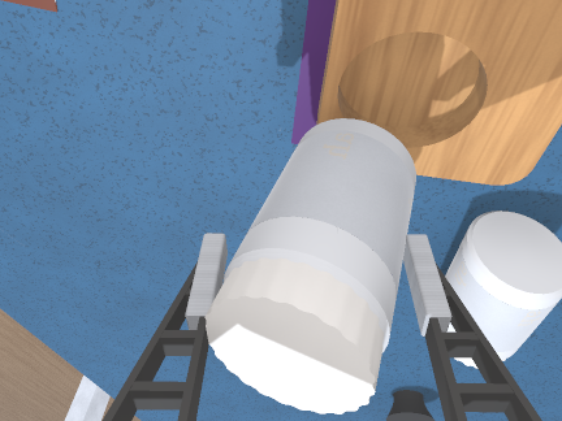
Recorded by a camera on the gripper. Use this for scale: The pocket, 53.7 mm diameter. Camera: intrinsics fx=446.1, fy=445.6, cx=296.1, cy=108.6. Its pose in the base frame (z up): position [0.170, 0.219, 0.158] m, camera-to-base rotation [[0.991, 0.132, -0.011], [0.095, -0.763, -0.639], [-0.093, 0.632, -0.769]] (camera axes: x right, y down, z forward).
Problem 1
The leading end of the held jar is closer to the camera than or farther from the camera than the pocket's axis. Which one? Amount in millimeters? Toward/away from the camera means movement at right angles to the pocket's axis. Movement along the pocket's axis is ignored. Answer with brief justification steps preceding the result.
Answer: Leading end at x=354, y=167, pocket at x=410, y=95
Gap along the axis ≈ 7.7 mm
Pushed straight in, it lands at x=354, y=154
Its miss has a component of 54.3 px farther from the camera
Scale that way ≈ 1.9 px/mm
Offset = 54.3 / 1.9 = 28.6 mm
Answer: 28.6 mm farther

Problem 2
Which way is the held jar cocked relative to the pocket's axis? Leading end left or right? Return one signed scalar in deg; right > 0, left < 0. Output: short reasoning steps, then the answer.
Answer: Leading end at x=354, y=167
50 mm back along its center line: x=320, y=262
If it were straight, that would be at x=355, y=282
The difference has a component of 32.5 px left
At about 3.14 px/mm, that's 32.5 / 3.14 = 10.4 mm
Its back end leans asin(10.4 / 50) = 12° that way, so its leading end points right
Answer: +12

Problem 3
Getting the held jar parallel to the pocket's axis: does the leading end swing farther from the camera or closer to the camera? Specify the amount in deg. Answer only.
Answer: 10° closer

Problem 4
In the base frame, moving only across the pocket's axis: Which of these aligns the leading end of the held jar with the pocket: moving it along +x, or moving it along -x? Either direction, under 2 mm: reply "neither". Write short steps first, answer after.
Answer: Move right ≈ 23.4 mm, along [0.96, 0.27, 0.00]
Move farther from the camera ≈ -28.6 mm, along [0.27, -0.96, 0.00]
x: 23.4 × 0.96 + -28.6 × 0.27 = 14.7 mm
Answer: +x

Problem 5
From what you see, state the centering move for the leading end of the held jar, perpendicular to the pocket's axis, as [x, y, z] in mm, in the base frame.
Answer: [14.8, 33.8, 0.0]

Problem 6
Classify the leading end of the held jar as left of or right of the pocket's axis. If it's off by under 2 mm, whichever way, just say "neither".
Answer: left

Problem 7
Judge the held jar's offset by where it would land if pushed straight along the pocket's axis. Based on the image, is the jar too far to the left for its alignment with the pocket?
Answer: Yes

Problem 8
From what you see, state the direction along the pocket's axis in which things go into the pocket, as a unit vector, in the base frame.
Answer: [0.00, 0.00, -1.00]
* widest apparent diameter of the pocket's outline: 150 px
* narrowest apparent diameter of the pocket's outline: 114 px
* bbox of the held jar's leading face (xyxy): [301, 120, 411, 210]
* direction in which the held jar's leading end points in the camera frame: [0.32, -0.49, 0.81]
